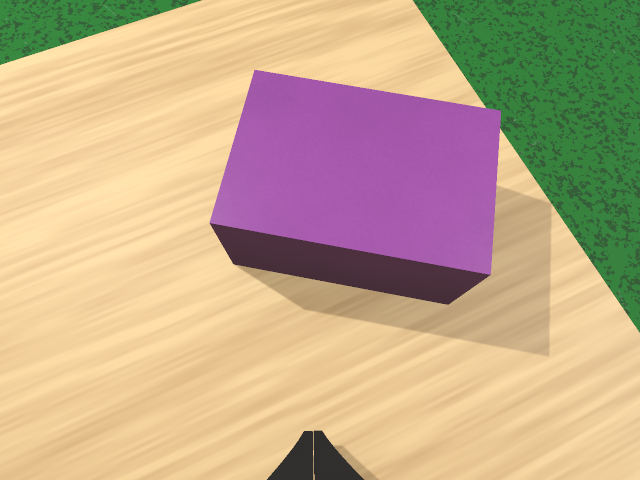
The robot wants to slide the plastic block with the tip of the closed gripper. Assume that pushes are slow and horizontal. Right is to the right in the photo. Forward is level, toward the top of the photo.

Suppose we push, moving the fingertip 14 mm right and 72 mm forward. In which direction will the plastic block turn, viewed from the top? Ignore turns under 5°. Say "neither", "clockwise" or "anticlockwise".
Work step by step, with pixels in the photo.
The push goes from (313, 443) to (350, 237).
In the photo, it goes mostly up.
The center of mass is at (356, 193). Projected to the push's height, it's at (353, 209).
The push's line passes through the center of mass.
Pushing up, through the center of mass, slides it with almost no turn.
Answer: neither

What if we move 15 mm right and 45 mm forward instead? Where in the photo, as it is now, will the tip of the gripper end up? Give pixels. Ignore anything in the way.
(355, 306)
